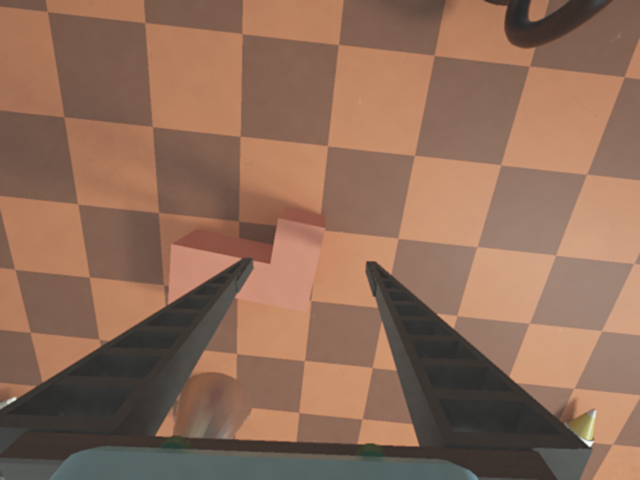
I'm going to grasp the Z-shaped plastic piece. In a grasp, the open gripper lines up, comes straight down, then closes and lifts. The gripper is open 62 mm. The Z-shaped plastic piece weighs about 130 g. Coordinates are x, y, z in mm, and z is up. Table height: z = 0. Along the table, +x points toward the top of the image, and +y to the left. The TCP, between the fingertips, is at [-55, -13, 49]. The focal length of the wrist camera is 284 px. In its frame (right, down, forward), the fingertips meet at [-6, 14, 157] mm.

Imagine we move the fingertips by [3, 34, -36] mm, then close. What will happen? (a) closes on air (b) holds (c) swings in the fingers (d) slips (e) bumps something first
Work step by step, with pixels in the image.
Open fingertips: [216, 239] and [308, 241]
Their height above the table: 13 mm
Way in: a finger hits the Z-shaped plastic piece at [203, 250].
Answer: e

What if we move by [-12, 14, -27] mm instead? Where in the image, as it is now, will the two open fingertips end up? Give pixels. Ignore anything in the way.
[244, 264] and [338, 266]

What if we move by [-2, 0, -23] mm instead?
[262, 251] and [360, 254]

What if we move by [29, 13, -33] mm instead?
[243, 201] and [340, 203]
